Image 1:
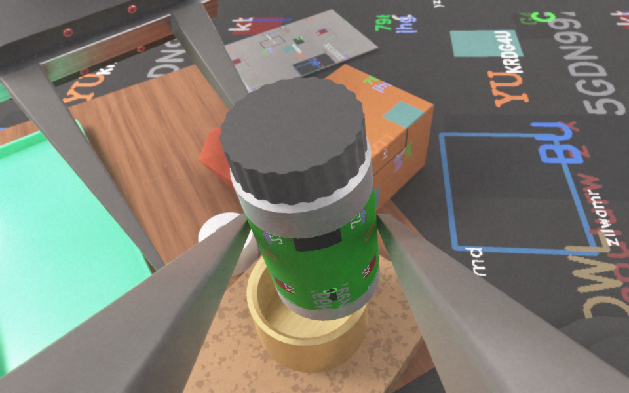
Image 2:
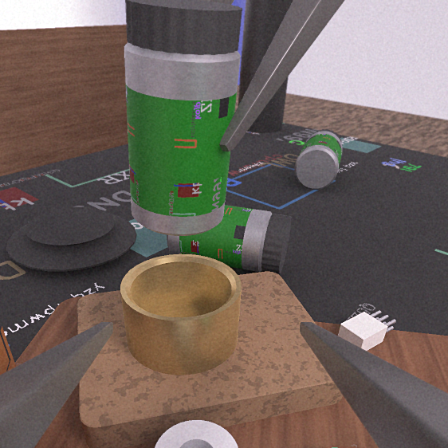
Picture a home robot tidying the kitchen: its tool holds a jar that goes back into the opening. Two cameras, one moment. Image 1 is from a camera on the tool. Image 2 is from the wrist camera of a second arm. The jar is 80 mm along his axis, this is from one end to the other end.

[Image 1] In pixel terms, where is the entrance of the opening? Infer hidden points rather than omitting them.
(307, 286)

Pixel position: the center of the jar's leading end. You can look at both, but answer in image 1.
(327, 274)

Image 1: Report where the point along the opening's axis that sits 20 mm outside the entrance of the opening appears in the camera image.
(303, 262)

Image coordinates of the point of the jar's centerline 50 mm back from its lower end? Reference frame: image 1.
(307, 192)

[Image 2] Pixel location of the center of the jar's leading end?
(177, 214)

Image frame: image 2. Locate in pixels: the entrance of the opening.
(181, 283)

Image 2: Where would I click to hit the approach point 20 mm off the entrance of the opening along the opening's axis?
(180, 245)

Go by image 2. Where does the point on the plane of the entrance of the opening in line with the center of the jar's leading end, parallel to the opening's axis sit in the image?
(179, 267)

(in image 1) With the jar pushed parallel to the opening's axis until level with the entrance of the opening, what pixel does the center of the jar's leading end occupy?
(330, 307)

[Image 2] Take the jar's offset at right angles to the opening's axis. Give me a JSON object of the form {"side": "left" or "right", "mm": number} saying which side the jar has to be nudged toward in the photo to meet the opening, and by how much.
{"side": "right", "mm": 1}

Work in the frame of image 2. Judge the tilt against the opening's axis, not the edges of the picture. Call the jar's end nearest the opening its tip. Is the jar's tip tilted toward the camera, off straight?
No.

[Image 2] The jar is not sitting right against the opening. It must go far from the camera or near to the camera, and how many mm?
Near to the camera, by 15 mm.

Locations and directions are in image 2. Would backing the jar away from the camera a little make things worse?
Yes

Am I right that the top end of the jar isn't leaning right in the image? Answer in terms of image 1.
Yes
